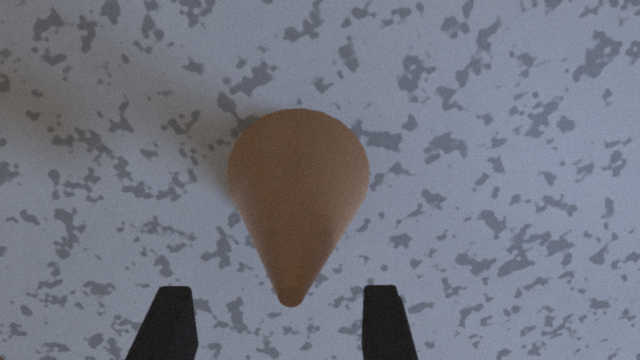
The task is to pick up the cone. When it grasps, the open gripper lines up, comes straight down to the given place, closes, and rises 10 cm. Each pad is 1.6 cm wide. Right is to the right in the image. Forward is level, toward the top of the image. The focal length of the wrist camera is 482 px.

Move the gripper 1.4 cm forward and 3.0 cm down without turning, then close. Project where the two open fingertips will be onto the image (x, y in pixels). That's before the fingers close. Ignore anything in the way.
(214, 209) and (356, 208)

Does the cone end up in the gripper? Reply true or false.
true

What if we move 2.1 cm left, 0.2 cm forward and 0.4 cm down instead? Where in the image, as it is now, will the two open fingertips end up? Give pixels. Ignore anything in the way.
(115, 297) and (278, 296)
